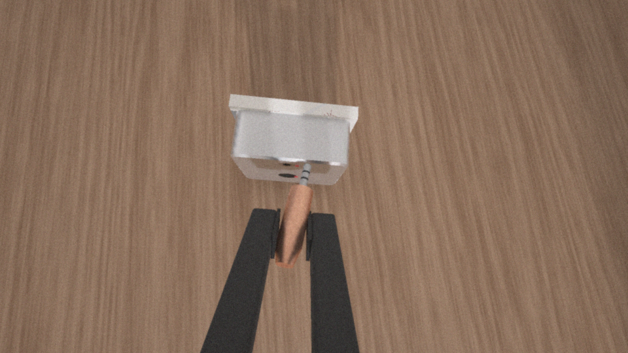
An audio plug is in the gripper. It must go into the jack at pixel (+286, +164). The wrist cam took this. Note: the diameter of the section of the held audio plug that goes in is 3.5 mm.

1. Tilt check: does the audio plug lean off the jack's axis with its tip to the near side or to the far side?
Far side
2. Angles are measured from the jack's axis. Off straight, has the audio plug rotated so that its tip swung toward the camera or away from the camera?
Away from the camera
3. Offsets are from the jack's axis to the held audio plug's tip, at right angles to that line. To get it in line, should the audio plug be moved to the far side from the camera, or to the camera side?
To the far side from the camera, 5.1 mm.
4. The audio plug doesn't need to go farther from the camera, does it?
Yes, it does.
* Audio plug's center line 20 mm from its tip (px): [298, 203]
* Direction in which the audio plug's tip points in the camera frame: [0.17, -0.81, 0.55]
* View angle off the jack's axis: 75 degrees
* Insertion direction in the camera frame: [0.07, -0.97, 0.24]
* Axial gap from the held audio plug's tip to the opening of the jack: 0.6 mm
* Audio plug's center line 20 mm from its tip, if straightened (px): [304, 208]
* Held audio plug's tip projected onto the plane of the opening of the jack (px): [307, 163]
